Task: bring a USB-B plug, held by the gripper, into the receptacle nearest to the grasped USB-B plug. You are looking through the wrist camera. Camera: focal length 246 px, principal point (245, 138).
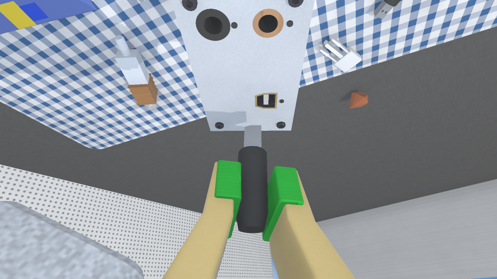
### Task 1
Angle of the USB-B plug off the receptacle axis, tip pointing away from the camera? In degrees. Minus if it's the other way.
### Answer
0

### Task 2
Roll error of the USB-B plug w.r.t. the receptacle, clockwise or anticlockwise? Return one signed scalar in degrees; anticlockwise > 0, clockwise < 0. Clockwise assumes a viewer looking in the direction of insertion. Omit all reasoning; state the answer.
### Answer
-1

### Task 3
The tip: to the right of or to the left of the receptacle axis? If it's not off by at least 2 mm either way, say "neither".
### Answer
Left

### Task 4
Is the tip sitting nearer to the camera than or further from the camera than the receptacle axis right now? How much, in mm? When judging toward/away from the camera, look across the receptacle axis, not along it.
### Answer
8.5 mm further

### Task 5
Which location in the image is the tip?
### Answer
(253, 130)

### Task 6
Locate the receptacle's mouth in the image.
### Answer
(266, 101)

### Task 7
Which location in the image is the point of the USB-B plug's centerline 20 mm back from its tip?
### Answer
(252, 170)

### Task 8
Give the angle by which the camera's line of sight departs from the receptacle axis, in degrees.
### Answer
49

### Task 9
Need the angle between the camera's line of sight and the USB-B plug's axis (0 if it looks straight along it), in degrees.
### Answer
55

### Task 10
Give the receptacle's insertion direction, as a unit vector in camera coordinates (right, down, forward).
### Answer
[0.03, -0.84, 0.54]

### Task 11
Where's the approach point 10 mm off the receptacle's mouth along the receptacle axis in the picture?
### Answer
(266, 119)

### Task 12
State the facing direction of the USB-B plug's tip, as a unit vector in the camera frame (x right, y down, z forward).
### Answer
[0.03, -0.84, 0.54]

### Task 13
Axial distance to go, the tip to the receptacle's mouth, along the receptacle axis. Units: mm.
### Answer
9.5 mm

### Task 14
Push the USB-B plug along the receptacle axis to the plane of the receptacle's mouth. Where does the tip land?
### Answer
(253, 113)
